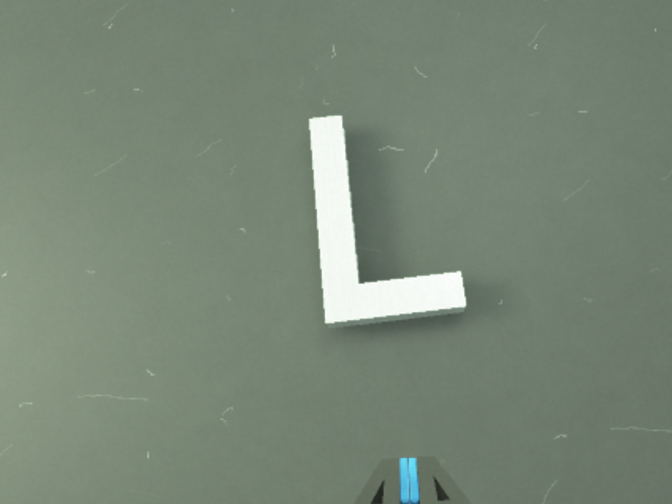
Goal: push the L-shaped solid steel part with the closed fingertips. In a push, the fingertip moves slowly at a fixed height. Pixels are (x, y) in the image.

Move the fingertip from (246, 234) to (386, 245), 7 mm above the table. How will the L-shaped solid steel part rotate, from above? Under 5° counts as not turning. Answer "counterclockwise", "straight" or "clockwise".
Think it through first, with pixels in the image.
In the image, it goes mostly right.
The center of mass is at (358, 242).
The push's line passes through the center of mass.
Pushing right, through the center of mass, slides it with almost no turn.
Answer: straight
